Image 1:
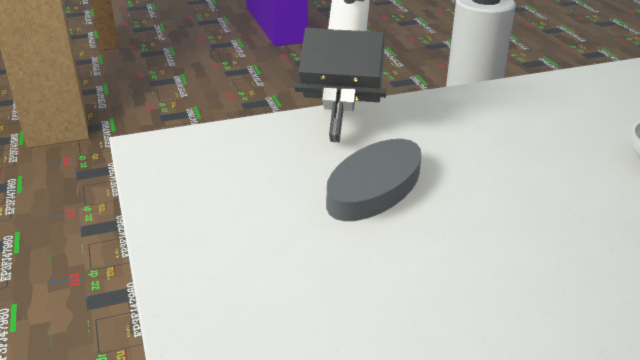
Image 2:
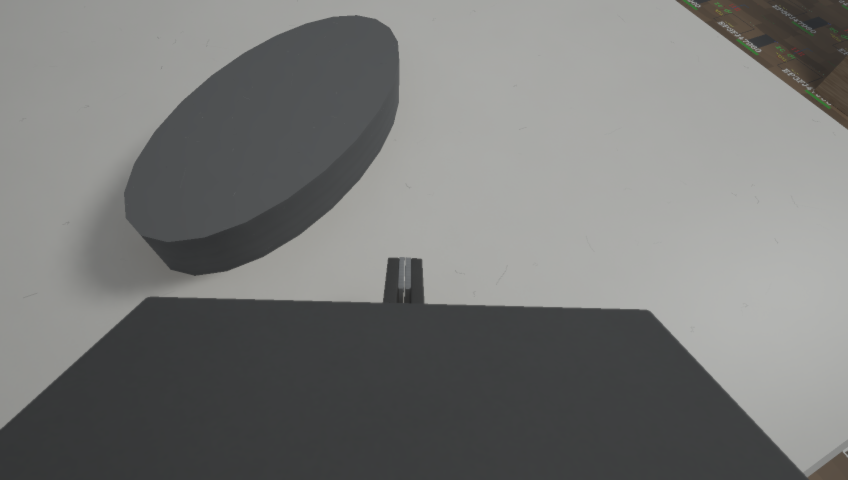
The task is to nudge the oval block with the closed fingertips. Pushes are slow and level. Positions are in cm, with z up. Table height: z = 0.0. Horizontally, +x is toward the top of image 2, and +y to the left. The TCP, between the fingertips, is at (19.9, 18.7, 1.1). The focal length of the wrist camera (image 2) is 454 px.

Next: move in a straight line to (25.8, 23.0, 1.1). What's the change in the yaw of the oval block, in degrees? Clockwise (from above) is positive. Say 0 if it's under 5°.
0

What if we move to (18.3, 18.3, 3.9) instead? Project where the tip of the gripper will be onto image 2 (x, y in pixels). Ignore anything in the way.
(422, 293)

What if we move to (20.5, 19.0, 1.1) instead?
(396, 269)
